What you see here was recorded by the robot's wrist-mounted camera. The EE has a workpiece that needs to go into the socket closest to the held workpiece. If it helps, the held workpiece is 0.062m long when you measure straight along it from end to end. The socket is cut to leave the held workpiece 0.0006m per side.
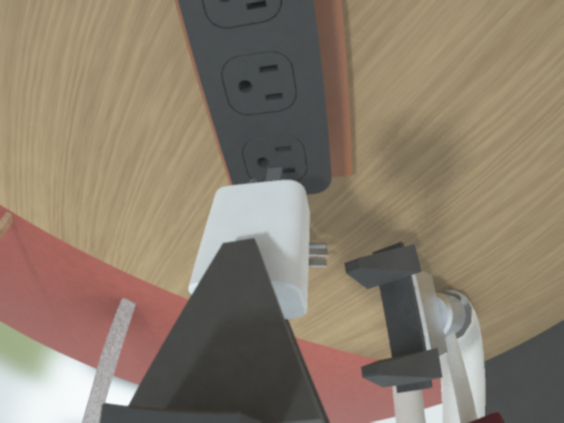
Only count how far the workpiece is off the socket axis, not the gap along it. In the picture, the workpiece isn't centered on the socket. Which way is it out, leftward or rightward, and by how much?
Leftward, 2.4 mm

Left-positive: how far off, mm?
2.4 mm

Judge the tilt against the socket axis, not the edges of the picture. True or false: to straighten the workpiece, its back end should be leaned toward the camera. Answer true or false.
true

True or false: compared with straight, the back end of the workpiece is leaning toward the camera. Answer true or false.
false

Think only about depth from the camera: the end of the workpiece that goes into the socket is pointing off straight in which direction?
Toward the camera

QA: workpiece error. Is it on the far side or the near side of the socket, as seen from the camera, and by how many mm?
Far side, 3.6 mm

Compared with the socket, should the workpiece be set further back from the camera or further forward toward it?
Further forward
